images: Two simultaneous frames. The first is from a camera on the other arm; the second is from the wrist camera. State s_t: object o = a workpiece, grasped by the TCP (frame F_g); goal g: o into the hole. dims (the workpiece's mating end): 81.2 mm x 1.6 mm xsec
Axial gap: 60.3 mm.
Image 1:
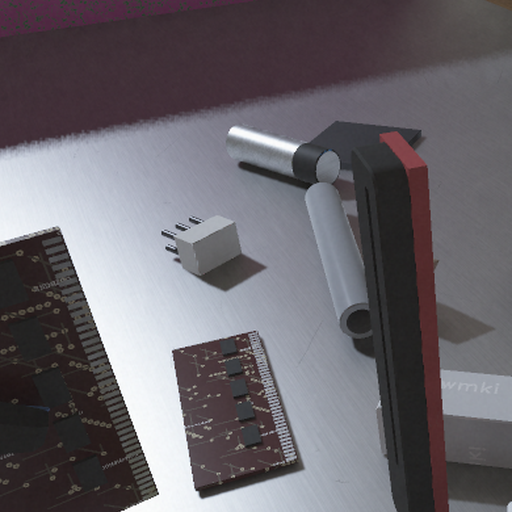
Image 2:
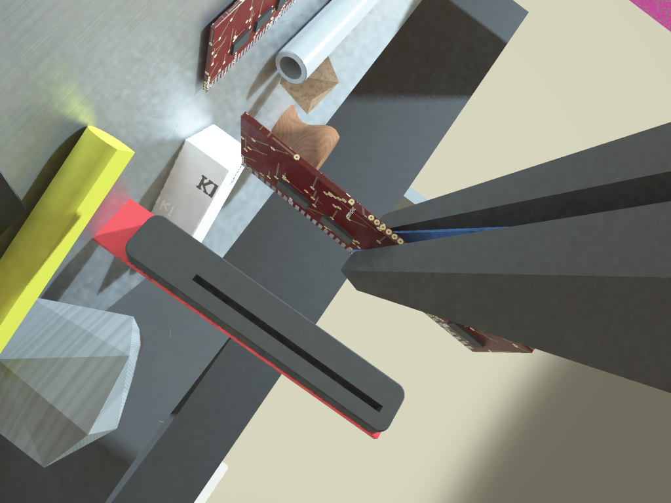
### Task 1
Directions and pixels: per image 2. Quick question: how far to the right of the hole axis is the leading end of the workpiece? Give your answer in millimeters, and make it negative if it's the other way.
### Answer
6.8

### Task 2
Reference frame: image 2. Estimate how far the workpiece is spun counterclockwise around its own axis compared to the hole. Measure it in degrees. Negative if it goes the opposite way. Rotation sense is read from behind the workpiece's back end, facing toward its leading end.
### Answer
-3

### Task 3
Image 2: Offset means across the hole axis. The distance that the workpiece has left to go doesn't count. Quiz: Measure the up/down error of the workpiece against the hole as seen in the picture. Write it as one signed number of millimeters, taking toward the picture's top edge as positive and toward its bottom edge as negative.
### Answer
+13.5 mm

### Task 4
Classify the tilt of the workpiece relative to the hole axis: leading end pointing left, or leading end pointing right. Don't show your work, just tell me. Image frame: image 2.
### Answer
right

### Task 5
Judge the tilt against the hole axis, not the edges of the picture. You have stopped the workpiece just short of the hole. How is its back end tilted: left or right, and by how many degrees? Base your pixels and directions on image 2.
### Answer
Left, 7°

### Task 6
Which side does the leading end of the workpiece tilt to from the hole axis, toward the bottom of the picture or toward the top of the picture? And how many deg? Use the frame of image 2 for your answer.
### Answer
10° up

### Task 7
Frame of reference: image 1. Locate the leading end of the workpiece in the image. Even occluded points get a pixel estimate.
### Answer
[115, 378]

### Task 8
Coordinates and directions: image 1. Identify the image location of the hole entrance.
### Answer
[384, 344]

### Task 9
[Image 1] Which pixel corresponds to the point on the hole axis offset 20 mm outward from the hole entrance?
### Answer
[301, 365]

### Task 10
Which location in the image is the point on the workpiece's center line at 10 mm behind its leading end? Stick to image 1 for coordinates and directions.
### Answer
[70, 395]

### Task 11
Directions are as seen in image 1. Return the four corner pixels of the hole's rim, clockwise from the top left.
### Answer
[365, 189], [368, 194], [398, 467], [395, 461]

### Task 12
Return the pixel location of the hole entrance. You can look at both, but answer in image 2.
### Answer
[288, 343]

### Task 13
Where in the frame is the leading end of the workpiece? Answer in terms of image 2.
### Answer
[358, 256]

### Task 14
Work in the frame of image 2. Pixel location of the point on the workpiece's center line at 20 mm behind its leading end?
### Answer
[375, 243]

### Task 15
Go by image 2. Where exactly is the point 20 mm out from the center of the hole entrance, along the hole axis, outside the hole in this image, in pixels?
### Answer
[300, 332]

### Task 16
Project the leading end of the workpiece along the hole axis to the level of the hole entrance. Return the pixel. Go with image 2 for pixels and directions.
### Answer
[307, 308]

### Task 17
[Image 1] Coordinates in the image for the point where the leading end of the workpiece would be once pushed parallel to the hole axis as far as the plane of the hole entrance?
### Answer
[367, 317]
